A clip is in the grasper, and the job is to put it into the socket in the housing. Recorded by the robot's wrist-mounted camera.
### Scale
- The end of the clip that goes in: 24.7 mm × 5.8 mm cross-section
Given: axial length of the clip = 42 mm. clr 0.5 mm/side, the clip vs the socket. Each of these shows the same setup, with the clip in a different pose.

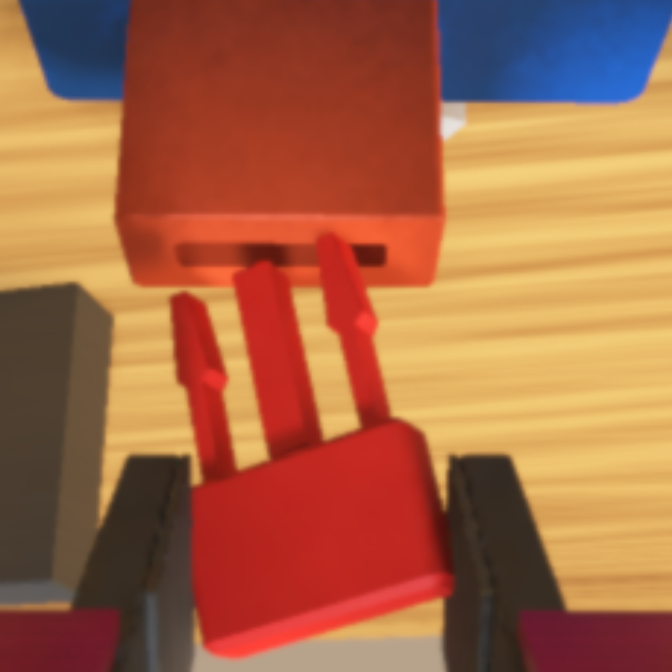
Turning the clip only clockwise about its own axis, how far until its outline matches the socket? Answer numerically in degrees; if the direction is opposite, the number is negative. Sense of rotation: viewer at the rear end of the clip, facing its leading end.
24
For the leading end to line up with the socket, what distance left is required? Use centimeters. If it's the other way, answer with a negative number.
-0.3
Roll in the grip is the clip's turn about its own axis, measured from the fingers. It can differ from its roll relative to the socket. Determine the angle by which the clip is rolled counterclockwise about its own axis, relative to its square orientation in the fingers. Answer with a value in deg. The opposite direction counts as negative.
24
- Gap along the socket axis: 0.2 cm

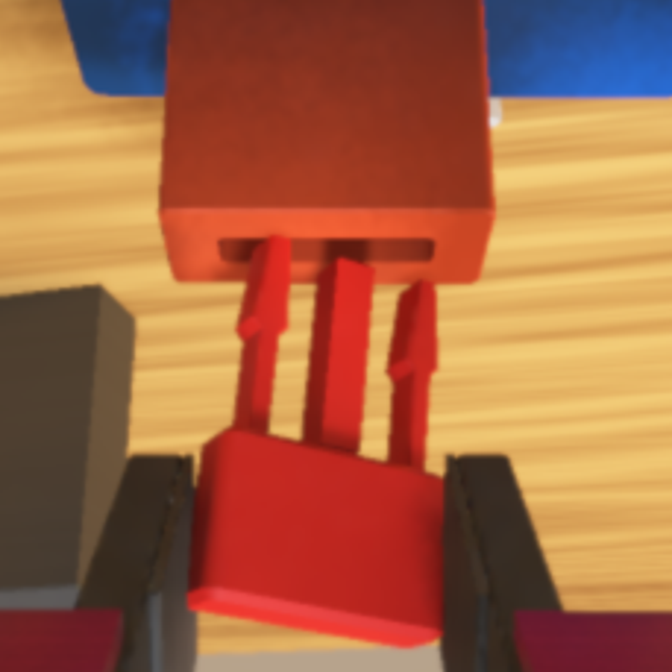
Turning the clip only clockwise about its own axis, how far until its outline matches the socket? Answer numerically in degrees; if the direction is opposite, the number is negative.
-27
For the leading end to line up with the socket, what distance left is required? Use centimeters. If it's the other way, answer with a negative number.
0.2
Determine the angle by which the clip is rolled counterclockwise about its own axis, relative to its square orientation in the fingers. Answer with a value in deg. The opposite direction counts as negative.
-27
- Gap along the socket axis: 0.1 cm

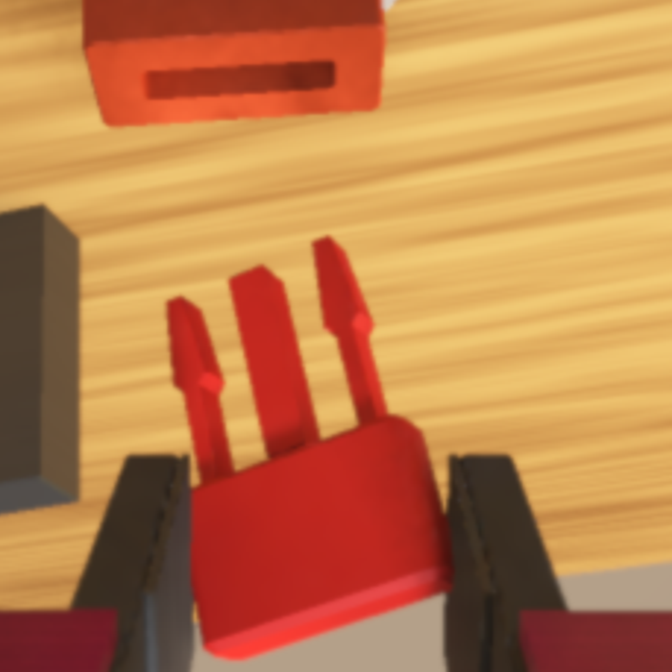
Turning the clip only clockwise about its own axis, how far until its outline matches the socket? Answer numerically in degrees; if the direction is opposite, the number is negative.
23
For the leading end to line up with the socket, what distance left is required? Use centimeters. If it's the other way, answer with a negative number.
0.0
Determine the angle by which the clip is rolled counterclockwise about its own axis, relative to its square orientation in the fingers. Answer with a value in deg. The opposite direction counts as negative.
23
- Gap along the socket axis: 3.0 cm

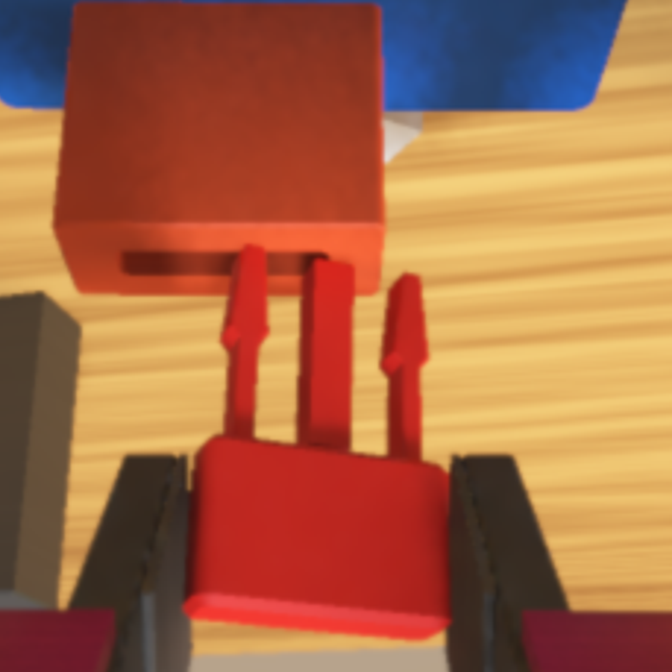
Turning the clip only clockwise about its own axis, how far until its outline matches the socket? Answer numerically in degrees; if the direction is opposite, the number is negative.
-18
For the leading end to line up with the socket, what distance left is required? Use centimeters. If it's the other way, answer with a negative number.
1.3
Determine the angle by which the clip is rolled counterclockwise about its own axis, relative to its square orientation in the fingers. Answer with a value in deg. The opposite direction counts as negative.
-18
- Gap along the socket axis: 0.1 cm

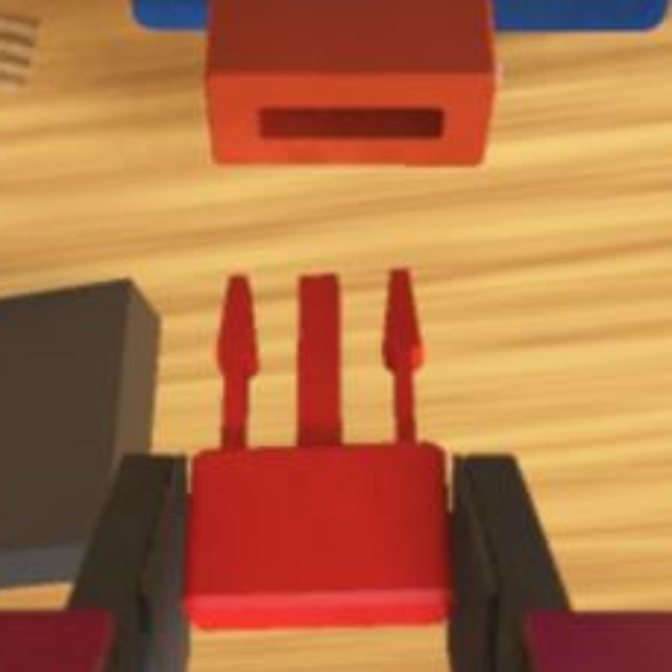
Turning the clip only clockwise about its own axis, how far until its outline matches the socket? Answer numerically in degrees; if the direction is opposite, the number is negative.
5
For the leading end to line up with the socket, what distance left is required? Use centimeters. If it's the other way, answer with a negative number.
-0.4
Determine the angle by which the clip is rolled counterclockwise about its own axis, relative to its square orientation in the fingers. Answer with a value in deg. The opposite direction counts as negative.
5
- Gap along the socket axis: 2.7 cm

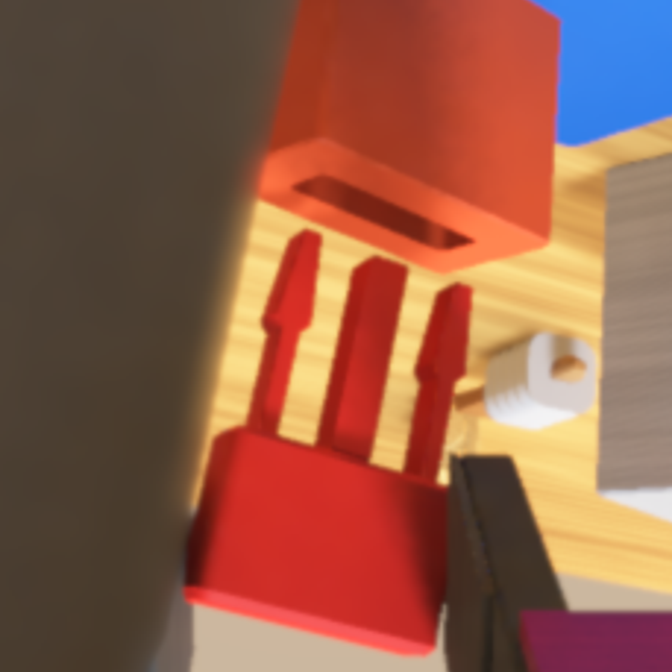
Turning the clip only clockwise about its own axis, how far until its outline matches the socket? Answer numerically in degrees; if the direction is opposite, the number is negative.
18
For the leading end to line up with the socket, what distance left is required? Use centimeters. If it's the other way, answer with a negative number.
0.0
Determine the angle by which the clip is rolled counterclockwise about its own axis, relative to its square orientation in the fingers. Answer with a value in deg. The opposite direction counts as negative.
-23
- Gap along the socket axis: 0.6 cm

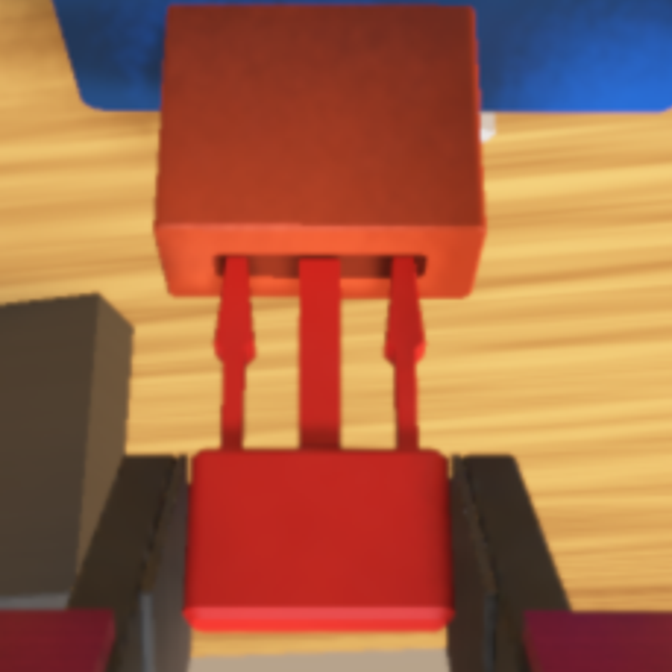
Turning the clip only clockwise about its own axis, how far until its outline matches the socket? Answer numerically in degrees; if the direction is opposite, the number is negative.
0
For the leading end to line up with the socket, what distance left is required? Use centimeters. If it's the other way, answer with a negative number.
0.0
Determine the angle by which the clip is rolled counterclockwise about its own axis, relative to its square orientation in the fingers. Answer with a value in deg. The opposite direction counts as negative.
0
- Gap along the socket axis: 0.0 cm

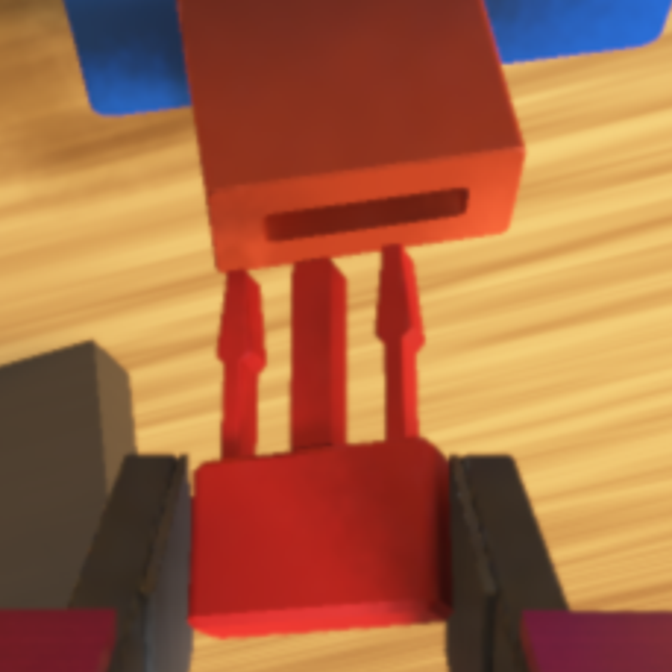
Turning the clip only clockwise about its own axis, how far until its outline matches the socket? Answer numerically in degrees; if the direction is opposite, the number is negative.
21
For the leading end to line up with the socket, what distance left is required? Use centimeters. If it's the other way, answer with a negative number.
-0.7
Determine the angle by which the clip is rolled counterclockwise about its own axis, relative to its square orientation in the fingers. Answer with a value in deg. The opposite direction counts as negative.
21
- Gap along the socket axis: 0.6 cm
